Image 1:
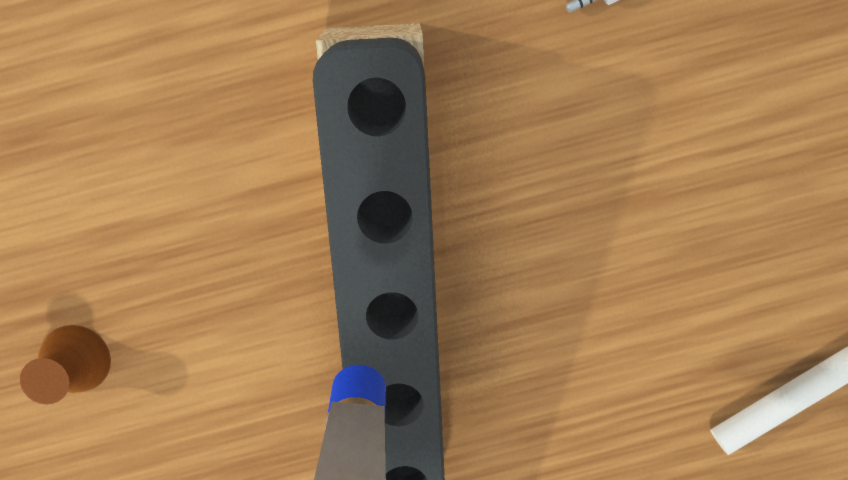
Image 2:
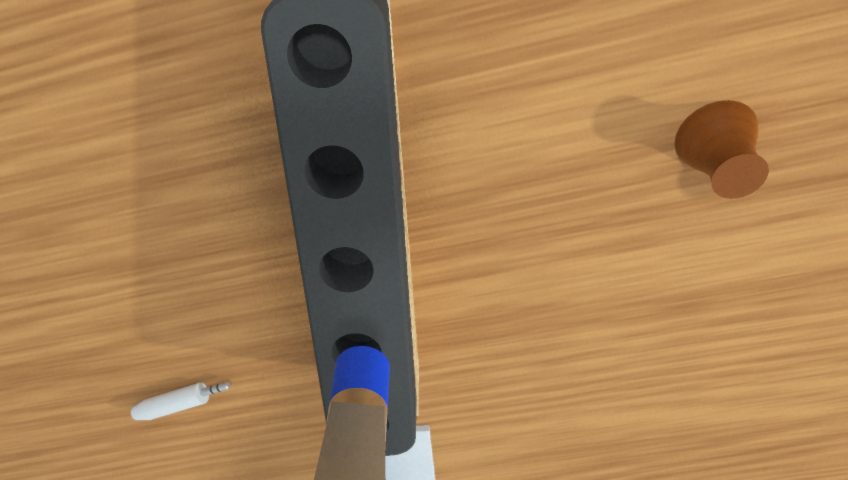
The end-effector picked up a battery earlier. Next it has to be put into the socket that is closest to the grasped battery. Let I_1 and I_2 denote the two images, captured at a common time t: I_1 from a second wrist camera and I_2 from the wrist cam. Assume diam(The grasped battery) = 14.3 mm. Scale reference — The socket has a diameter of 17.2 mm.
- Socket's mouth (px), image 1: [392, 316]
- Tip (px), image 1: [359, 387]
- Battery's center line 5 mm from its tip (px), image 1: [358, 397]
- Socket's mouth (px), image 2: [346, 270]
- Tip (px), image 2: [362, 366]
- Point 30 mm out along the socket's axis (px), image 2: [336, 330]
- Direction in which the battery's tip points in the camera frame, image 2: [0.00, -0.52, 0.85]
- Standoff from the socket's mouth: 43.8 mm
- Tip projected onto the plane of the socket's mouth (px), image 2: [372, 272]
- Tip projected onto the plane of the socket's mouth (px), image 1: [366, 313]
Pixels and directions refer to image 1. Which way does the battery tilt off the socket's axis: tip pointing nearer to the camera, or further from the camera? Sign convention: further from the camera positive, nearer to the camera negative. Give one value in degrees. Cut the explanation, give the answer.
0.0
